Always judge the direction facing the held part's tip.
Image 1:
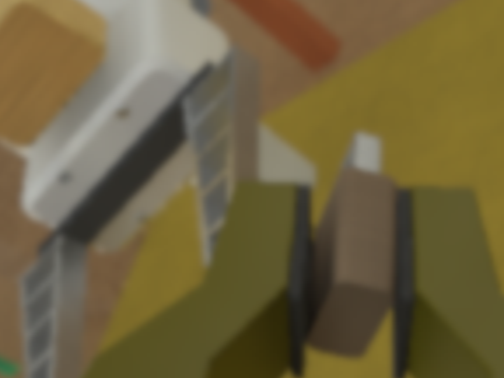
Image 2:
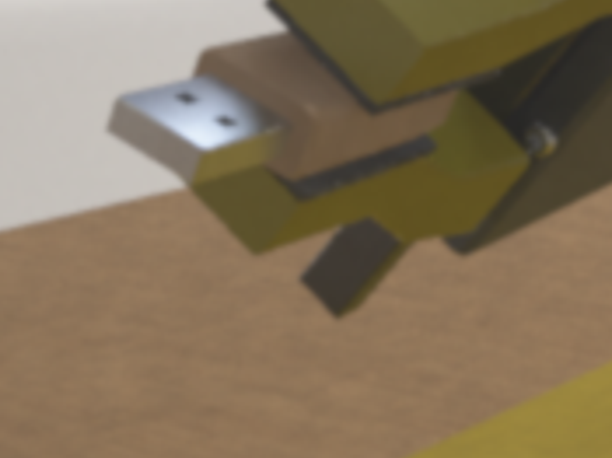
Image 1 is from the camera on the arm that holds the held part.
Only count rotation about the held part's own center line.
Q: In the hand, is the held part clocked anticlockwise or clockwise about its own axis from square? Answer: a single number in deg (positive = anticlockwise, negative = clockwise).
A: 17.1
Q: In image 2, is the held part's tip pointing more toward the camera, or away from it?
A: toward
